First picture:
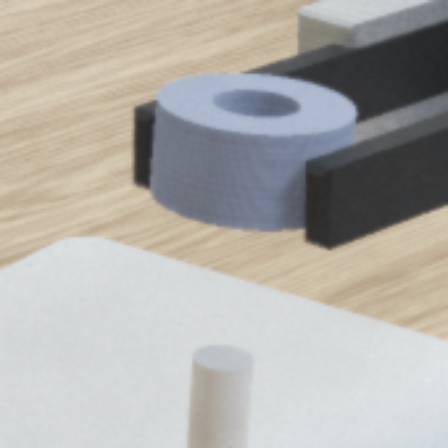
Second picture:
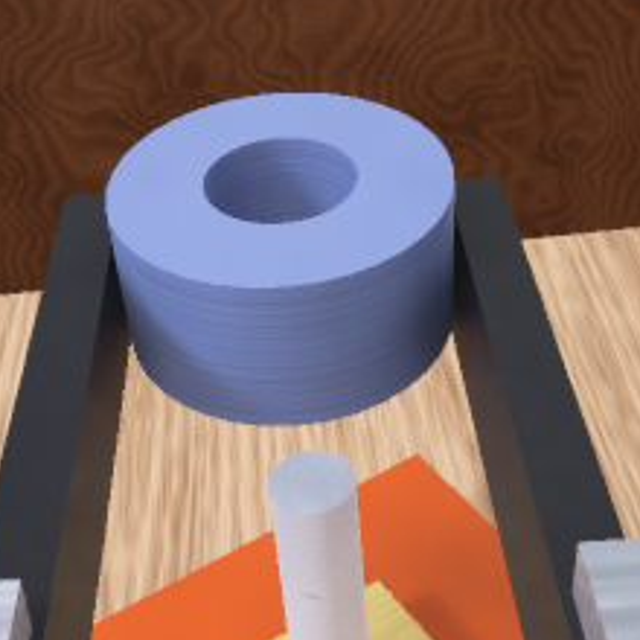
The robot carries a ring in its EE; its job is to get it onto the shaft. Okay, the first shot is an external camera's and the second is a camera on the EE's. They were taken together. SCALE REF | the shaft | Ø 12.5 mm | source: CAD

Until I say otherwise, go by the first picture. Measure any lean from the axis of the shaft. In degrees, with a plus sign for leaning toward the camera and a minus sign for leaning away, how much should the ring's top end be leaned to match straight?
+3°

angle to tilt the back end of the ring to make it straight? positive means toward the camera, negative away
+3°

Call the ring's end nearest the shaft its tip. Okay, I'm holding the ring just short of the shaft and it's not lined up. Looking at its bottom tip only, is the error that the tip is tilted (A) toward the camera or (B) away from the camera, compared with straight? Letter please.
A

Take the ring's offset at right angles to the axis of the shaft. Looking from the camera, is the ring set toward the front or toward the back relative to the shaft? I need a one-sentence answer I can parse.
It is set toward the back.

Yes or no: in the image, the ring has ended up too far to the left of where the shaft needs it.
No

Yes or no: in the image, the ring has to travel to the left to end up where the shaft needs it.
Yes

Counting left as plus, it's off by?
-3.0 mm
